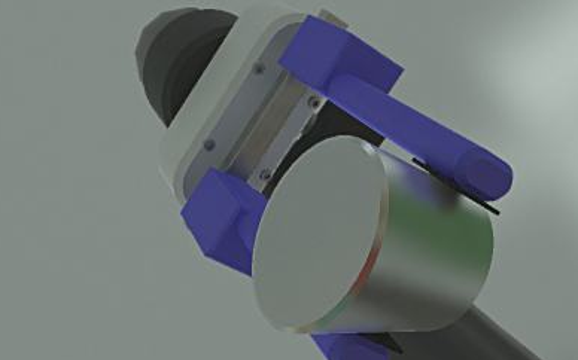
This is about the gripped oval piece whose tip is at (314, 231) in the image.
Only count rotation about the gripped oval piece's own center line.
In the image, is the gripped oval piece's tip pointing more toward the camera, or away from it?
toward
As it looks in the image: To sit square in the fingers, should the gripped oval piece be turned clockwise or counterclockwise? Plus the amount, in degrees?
9° clockwise
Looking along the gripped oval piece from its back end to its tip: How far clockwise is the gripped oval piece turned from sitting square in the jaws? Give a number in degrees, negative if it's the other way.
9
